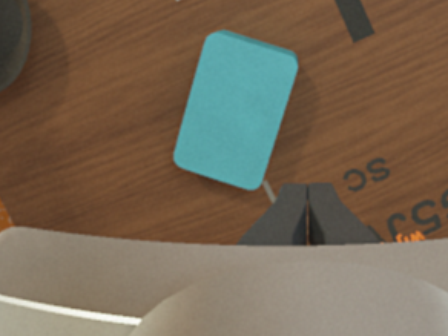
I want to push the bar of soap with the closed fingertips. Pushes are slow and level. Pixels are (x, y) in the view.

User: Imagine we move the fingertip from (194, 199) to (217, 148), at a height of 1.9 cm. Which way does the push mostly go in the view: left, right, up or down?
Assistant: up

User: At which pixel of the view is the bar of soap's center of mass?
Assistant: (236, 109)

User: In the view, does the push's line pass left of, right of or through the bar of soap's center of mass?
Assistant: Through it

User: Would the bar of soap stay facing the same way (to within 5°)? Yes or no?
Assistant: Yes
